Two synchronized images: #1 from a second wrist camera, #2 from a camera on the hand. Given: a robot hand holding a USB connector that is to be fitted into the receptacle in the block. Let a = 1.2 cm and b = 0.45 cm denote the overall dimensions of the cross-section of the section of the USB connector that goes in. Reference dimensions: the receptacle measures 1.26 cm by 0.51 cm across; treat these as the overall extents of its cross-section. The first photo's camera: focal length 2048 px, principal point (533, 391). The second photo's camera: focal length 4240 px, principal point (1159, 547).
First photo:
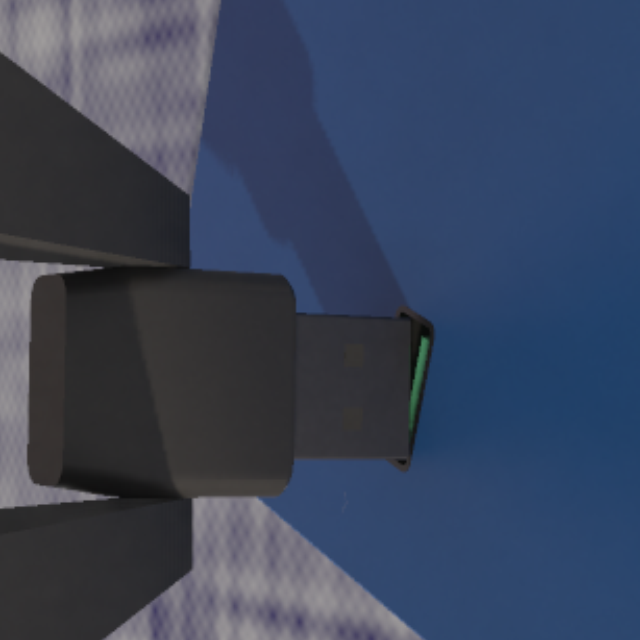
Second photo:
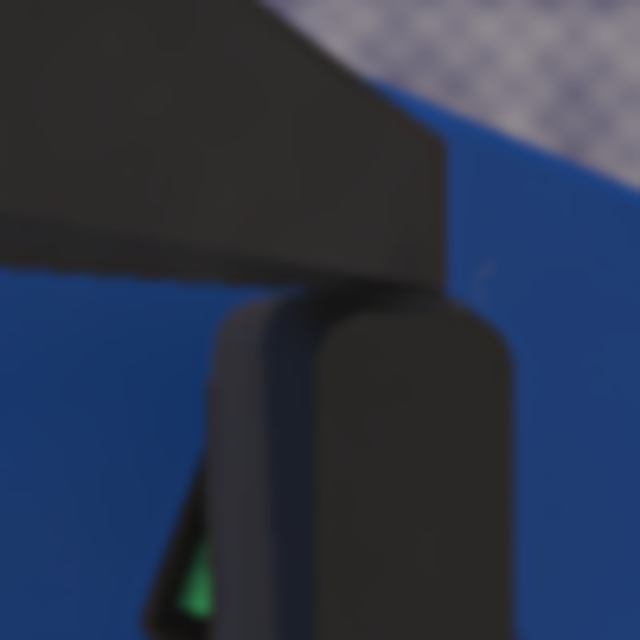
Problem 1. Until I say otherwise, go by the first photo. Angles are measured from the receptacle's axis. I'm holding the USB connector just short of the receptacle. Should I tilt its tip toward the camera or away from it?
Away from the camera.

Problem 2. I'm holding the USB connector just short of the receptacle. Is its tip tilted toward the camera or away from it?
Toward the camera.

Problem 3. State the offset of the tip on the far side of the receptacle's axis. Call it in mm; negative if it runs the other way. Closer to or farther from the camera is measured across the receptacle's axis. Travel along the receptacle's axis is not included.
0.0

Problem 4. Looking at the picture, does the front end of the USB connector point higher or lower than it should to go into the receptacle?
lower

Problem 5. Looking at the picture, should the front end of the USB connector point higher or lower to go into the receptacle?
higher

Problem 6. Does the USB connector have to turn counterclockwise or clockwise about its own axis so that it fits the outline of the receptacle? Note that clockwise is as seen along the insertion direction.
clockwise
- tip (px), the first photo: (398, 388)
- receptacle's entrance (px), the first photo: (403, 388)
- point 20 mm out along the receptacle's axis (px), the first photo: (193, 396)
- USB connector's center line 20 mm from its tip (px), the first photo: (183, 383)
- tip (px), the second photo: (257, 513)
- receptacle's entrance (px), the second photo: (256, 513)
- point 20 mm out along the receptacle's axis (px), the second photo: (330, 500)
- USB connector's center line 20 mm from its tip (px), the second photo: (352, 527)
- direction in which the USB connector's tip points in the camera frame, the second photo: [-0.38, -0.03, 0.92]
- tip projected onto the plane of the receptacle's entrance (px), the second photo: (256, 513)
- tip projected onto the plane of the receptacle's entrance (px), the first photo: (403, 388)
